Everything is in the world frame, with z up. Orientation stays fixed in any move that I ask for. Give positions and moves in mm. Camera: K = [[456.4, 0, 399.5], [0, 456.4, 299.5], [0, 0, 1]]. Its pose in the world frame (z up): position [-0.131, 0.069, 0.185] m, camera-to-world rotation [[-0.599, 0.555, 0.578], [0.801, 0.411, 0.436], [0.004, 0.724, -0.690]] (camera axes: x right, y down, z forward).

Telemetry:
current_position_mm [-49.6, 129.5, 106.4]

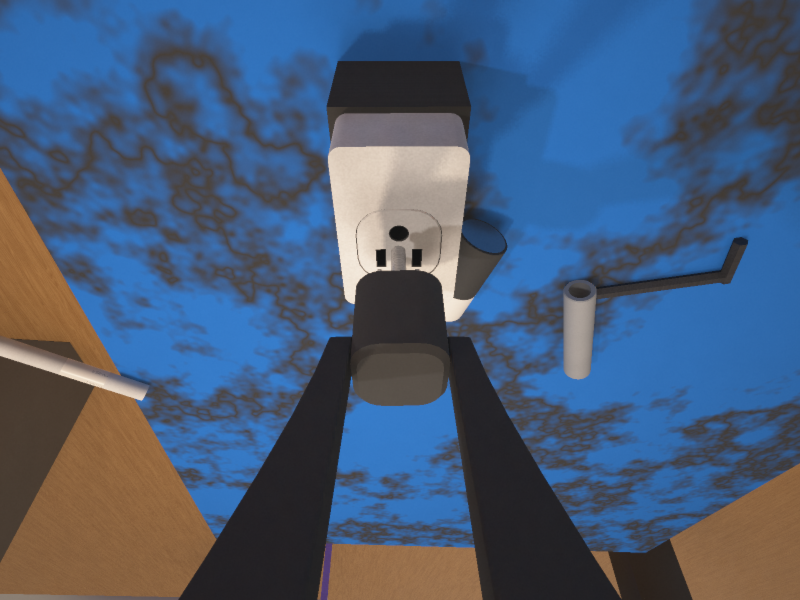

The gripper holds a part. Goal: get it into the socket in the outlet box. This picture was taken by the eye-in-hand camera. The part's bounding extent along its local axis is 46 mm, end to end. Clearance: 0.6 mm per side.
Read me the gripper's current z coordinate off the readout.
106.4 mm

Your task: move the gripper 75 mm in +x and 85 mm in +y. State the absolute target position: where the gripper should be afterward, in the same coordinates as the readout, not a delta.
[25.4, 214.5, 106.4]
